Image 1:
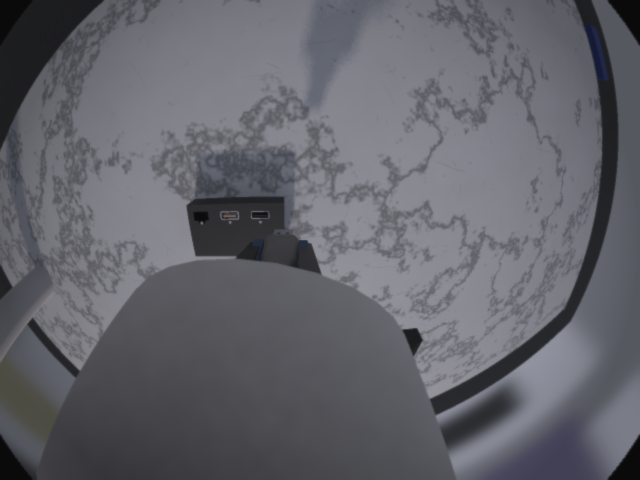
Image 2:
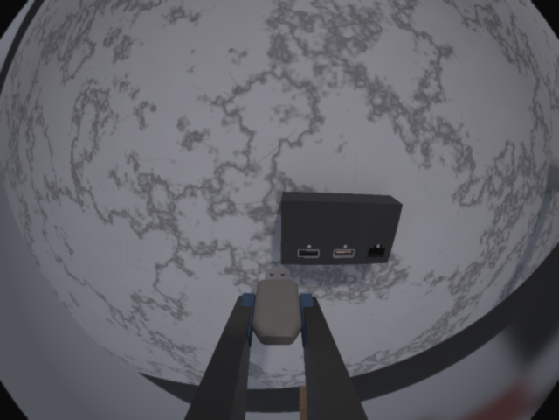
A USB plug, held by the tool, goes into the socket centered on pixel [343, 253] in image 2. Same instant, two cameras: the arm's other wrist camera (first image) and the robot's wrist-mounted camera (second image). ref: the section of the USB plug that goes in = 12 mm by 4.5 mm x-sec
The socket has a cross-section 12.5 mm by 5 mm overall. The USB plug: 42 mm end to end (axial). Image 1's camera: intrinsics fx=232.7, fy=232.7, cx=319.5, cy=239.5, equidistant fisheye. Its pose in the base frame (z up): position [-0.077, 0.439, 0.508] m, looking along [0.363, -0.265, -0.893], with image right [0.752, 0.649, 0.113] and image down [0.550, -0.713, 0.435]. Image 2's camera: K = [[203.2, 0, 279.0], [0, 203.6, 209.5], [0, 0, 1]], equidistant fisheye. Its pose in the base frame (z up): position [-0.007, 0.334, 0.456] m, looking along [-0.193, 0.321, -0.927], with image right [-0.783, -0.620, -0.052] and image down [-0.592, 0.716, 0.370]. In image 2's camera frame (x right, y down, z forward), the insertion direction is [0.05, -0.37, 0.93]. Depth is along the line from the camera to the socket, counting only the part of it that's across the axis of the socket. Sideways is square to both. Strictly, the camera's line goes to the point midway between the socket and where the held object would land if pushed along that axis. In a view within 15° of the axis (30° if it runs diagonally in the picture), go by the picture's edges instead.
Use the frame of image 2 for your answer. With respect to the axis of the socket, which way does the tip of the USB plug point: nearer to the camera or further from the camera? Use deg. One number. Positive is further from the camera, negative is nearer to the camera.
1
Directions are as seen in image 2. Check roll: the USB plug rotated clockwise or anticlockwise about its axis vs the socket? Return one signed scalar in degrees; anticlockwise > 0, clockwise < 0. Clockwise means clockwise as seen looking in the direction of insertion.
0
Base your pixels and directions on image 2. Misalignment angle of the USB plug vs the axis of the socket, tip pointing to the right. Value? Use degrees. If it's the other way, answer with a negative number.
-3
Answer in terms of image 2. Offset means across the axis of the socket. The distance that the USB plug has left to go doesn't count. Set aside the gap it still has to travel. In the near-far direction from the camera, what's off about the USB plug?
It's too near the camera.
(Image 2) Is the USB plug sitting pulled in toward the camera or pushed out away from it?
Pulled in toward the camera, 12 mm.
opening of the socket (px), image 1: [229, 215]
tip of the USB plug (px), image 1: [284, 232]
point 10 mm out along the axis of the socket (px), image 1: [226, 220]
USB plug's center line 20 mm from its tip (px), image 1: [281, 248]
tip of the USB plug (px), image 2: [277, 271]
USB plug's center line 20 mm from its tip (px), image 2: [277, 298]
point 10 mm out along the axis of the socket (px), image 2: [347, 263]
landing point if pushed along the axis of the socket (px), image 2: [279, 247]
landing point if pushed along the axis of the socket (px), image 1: [284, 219]
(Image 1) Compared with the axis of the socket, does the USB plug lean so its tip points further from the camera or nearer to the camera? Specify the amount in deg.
3 degrees nearer
